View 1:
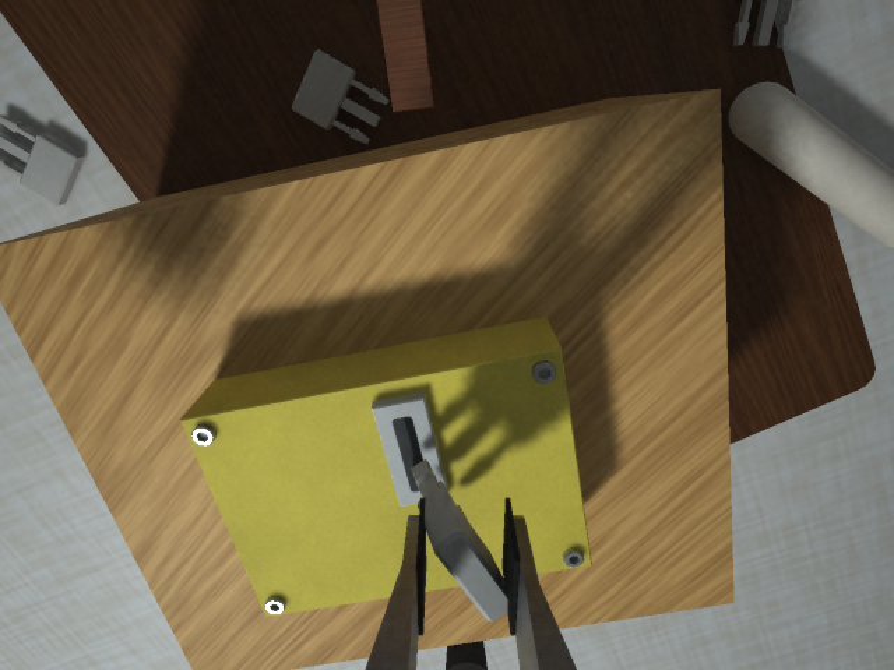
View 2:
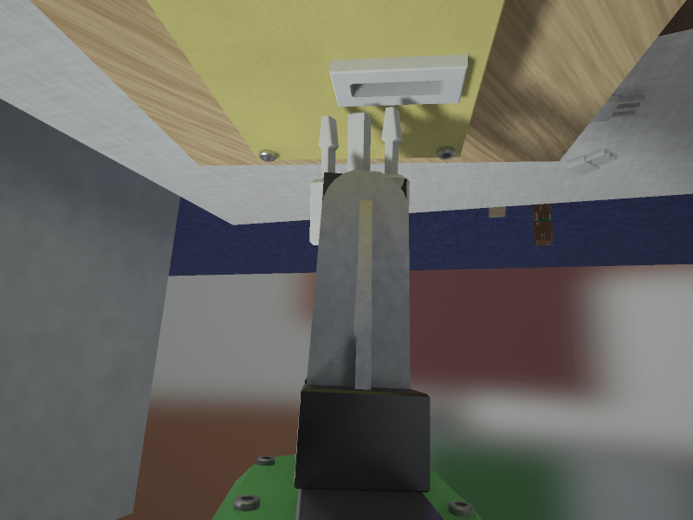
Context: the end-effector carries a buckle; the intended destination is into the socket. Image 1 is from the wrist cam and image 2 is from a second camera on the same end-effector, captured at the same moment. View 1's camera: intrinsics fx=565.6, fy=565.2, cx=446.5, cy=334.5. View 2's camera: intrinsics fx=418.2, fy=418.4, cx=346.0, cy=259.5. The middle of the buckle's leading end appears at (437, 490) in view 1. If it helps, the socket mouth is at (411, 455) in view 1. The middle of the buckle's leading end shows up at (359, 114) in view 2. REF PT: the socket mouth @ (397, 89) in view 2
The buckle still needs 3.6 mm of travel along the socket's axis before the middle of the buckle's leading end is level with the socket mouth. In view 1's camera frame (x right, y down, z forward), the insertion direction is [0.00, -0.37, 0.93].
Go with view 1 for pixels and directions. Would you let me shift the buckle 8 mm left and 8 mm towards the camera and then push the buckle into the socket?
No. Tilt the buckle's rear end 15 deg left and 4 deg away from the camera, pivoting on its tip. Twist it 18 deg clockwise, as seen from its rear end. Then make that move, and push it straight in.
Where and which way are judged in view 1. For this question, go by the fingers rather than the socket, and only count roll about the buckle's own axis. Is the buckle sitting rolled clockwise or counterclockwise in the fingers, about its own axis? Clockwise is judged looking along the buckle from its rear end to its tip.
Counterclockwise
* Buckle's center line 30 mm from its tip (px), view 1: (470, 563)
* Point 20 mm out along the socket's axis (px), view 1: (406, 501)
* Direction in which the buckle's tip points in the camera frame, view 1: [-0.26, -0.31, 0.92]
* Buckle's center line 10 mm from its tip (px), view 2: (359, 151)
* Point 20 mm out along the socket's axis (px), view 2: (395, 160)
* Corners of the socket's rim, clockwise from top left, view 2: (349, 83), (446, 80), (444, 94), (351, 97)
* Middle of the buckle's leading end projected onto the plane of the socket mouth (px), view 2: (360, 102)
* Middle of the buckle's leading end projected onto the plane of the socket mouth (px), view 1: (437, 482)
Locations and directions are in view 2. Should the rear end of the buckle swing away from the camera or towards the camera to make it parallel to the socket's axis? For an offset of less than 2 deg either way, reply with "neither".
Towards
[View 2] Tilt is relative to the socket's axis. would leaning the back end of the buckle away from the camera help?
no
